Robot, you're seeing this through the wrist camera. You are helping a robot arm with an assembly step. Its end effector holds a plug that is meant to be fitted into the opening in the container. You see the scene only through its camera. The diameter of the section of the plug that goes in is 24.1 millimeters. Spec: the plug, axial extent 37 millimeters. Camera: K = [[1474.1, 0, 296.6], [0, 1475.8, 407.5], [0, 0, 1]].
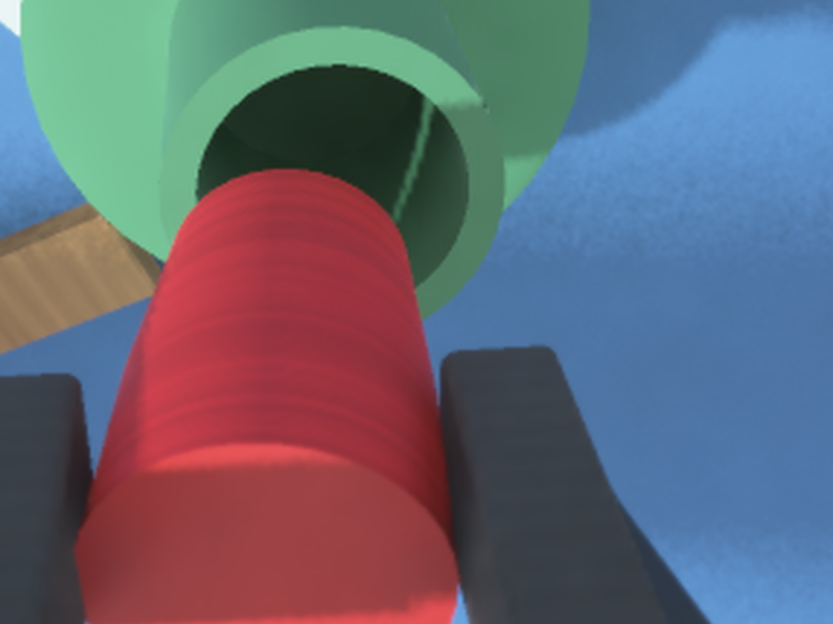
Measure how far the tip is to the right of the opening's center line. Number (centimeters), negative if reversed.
-0.46

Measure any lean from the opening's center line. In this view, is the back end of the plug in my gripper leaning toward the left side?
Yes

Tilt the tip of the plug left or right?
Left

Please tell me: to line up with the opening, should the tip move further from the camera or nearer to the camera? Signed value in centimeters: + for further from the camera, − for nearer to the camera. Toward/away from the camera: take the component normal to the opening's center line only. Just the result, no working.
-0.24

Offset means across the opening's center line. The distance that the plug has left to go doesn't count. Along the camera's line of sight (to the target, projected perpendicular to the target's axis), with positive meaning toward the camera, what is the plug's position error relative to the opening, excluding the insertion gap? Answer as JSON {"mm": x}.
{"mm": -2.4}

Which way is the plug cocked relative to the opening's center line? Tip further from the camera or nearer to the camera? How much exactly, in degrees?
7 degrees nearer

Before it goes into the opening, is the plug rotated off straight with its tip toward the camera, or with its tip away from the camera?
It's rotated with its tip toward the camera.

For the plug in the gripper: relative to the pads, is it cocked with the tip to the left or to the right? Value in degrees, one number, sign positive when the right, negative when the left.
5
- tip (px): [289, 272]
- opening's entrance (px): [332, 197]
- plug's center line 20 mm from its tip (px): [277, 425]
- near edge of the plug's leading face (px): [272, 170]
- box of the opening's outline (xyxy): [196, 65, 468, 316]
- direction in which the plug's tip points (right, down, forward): [0.04, -0.64, 0.77]
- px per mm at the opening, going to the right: 11.2
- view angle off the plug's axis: 35 degrees
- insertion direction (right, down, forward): [-0.05, -0.54, 0.84]
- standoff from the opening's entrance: 0.87 cm
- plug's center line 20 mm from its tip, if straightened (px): [301, 398]
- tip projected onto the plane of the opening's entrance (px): [285, 228]
